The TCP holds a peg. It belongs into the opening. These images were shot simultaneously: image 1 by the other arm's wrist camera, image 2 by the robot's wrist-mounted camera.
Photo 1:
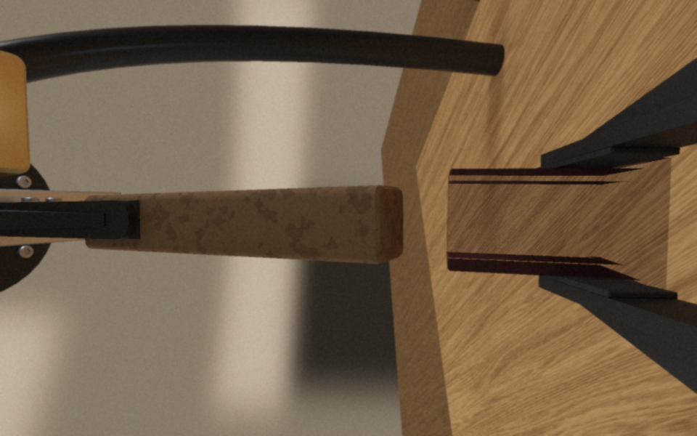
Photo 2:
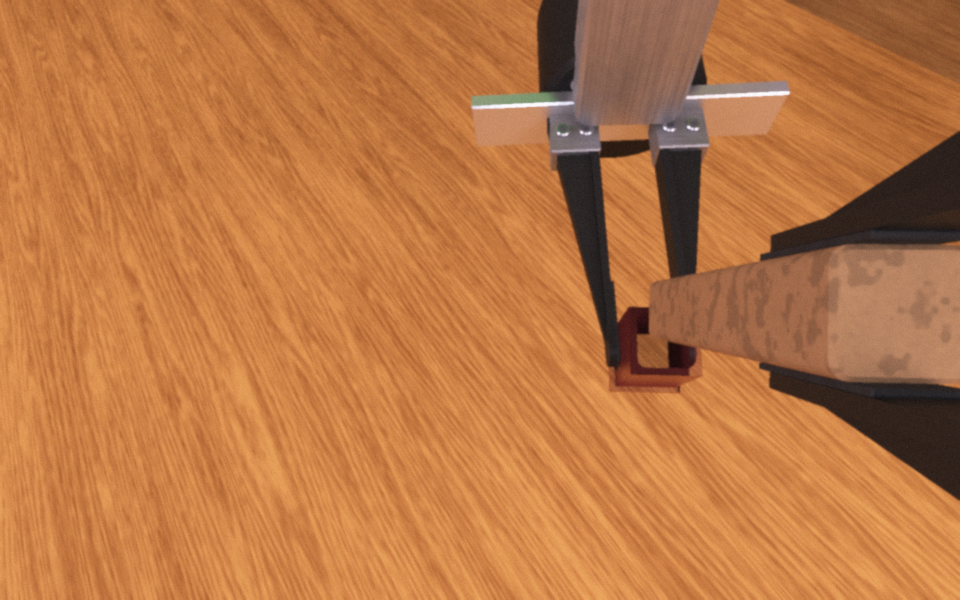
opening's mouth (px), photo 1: (447, 218)
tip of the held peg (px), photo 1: (392, 223)
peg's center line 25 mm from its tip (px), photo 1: (283, 222)
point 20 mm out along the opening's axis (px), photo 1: (349, 215)
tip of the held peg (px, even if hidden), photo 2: (677, 310)
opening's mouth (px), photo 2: (665, 340)
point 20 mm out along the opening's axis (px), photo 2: (684, 325)
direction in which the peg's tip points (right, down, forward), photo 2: [0.06, 0.02, 1.00]
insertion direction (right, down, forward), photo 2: [0.09, 0.25, 0.96]
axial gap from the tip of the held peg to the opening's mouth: 10 mm
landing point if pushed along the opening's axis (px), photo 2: (668, 319)
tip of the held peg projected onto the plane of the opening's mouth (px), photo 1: (448, 225)
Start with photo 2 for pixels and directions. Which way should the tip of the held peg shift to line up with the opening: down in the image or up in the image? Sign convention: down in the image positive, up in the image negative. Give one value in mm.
+6
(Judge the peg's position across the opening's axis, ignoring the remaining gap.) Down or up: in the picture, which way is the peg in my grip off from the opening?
up
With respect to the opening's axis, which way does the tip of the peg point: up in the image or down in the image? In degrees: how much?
13° up
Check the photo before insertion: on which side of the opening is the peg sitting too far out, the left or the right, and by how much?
The right, 1 mm
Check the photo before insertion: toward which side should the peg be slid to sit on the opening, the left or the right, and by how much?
The left, 1 mm
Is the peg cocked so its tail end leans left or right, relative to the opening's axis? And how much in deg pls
1° right
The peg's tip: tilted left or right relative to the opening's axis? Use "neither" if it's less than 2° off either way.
neither
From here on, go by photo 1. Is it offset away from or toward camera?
Toward
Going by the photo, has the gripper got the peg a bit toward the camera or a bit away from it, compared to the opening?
A bit toward the camera, 6 mm.
